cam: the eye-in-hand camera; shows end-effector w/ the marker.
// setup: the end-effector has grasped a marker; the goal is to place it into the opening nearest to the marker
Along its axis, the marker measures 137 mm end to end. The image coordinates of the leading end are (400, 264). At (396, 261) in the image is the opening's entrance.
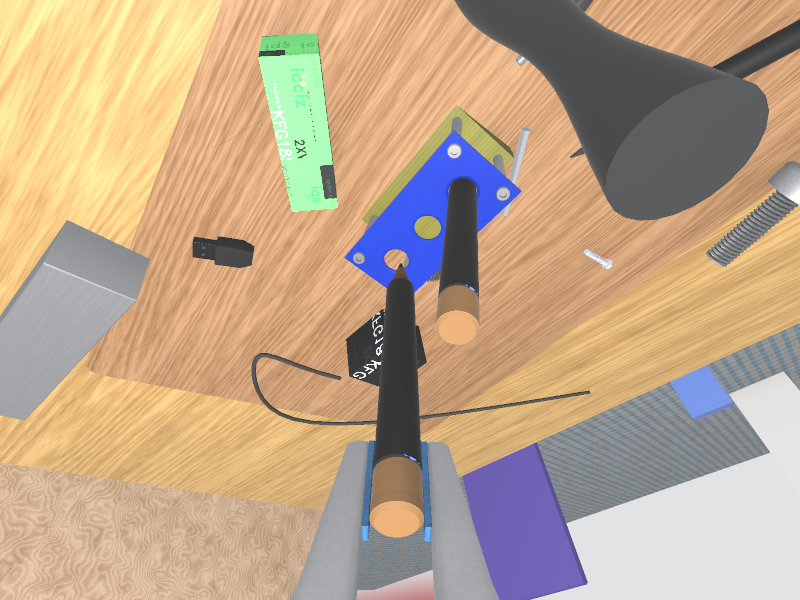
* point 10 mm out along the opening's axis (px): (393, 272)
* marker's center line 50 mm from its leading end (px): (400, 316)
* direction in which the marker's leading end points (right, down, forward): [0.01, -0.48, 0.88]
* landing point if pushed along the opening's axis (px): (401, 261)
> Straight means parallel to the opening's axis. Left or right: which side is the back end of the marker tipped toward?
Right
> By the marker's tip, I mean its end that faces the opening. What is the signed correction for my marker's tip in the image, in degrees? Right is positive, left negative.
5°
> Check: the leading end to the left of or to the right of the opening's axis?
right
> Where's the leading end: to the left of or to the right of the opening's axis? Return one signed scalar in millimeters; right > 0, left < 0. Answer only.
3
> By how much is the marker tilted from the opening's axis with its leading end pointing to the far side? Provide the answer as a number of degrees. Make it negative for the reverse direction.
9
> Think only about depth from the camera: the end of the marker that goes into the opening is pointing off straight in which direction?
Away from the camera
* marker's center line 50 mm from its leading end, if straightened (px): (384, 329)
